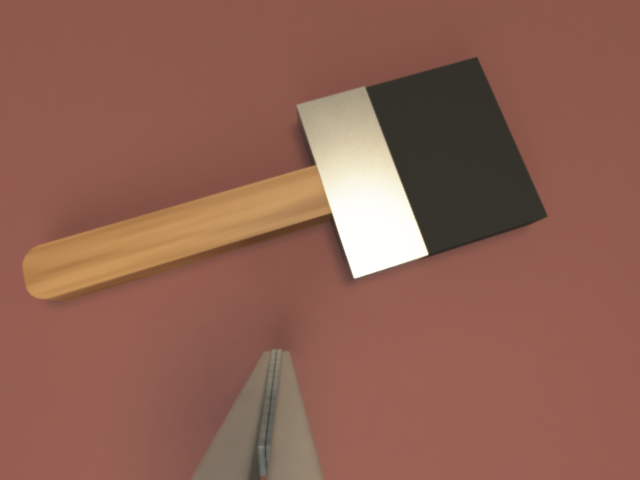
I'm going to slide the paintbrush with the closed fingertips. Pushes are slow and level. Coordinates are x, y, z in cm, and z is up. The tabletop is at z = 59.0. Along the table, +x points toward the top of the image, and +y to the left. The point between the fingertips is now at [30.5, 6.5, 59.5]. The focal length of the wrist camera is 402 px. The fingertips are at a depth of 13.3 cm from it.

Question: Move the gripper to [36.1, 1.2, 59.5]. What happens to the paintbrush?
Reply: It slides, and turns counterclockwise by about 25° (seen from above).
